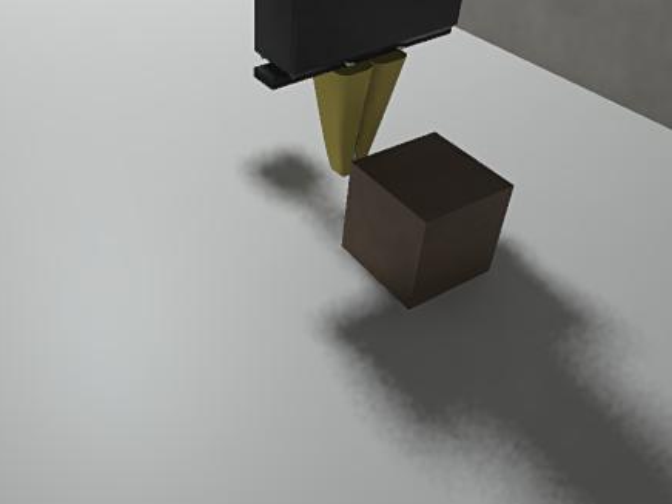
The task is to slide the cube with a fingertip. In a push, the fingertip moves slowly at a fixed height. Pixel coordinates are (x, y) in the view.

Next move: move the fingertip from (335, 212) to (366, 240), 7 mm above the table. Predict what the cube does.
It slides, and turns counterclockwise by about 10° (seen from above).
